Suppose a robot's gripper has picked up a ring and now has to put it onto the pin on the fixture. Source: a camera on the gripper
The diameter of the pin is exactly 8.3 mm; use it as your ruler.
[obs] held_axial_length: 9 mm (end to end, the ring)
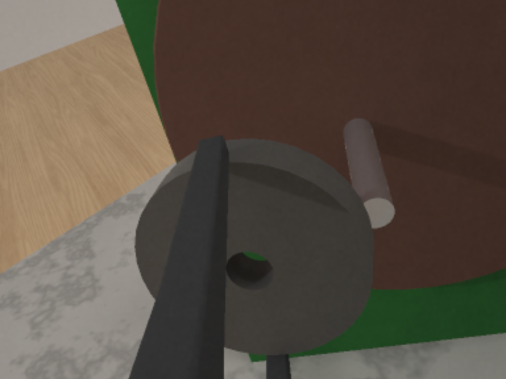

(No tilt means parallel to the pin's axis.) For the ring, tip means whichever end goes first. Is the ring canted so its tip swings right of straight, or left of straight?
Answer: Right
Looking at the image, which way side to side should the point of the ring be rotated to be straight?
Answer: Left
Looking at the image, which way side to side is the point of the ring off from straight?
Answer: Right
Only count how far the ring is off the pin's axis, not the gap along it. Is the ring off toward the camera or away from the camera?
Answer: toward the camera
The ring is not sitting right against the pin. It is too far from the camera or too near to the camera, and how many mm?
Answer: Too near to the camera, by 9 mm.
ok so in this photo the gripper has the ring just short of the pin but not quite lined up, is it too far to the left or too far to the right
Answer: too far to the left
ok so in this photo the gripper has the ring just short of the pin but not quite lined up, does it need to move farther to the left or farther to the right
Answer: farther to the right
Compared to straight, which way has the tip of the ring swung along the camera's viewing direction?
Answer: Away from the camera
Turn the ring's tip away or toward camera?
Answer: toward
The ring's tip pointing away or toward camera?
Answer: away
